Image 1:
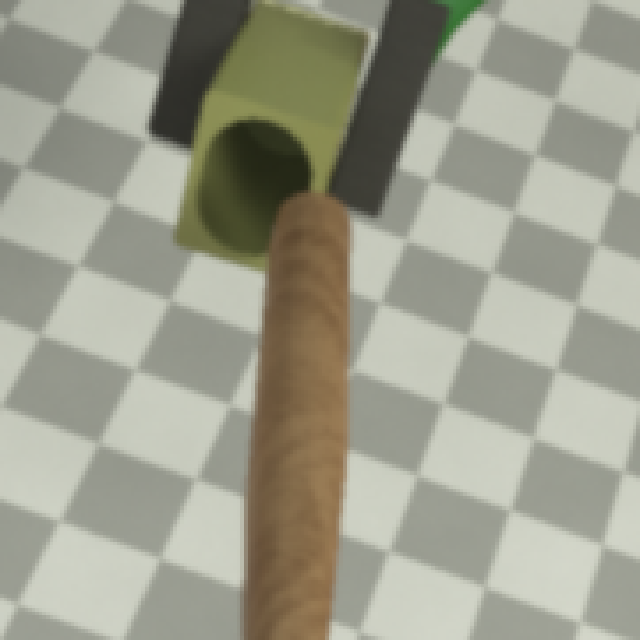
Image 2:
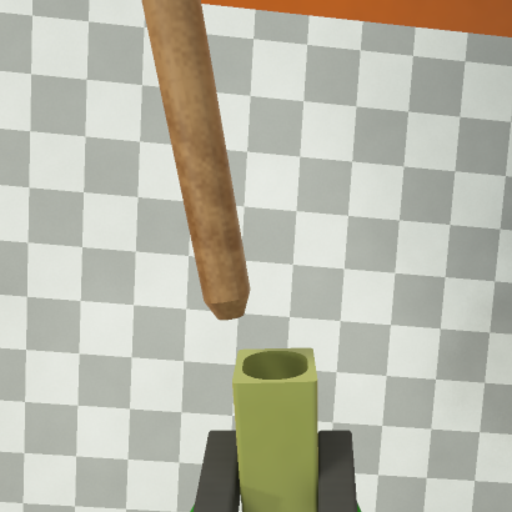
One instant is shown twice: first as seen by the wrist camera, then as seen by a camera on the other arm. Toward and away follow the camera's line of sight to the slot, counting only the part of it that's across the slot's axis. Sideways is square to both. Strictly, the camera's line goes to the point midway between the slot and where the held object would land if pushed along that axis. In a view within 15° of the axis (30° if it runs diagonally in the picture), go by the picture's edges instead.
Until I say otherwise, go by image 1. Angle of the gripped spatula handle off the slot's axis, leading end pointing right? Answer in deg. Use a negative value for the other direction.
-7
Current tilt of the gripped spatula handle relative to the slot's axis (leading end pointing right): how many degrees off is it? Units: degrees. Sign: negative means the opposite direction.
-7
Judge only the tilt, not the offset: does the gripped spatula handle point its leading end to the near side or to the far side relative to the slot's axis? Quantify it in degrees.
1° to the near side
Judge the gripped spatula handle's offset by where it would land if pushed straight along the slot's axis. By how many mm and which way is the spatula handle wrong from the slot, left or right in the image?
8.0 mm right
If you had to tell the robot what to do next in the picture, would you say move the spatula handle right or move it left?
I'd say move it left.
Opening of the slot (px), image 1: (253, 189)
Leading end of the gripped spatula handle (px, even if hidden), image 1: (309, 228)
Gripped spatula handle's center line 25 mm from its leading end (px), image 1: (303, 332)
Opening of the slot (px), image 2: (275, 364)
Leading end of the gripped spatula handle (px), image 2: (231, 314)
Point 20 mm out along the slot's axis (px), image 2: (271, 267)
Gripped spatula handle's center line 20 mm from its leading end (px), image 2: (211, 207)
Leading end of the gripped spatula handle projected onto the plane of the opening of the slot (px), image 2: (235, 369)
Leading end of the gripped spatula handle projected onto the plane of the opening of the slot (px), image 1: (321, 191)
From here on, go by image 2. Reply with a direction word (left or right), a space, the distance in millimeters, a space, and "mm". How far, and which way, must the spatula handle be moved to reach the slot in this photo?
right 8.4 mm
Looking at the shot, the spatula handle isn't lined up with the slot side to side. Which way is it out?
Left
